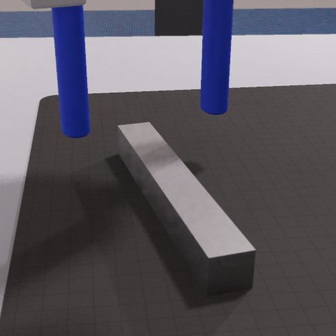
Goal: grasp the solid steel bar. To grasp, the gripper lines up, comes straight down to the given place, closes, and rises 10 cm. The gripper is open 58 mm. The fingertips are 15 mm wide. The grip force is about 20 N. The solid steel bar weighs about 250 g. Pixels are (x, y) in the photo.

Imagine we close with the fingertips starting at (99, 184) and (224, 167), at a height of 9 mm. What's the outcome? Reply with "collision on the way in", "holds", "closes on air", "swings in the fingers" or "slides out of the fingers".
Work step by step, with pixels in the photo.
Way in: clear.
The fingers overlap it by 6 mm from their tips.
Width at the pads: 16 mm
Once gripped, the pads press on it head-on.
Weight: about 250 g
Center of mass: (172, 191), 13 mm horizontally from the middle of where it's gripped
The pads can hold that.
Answer: holds
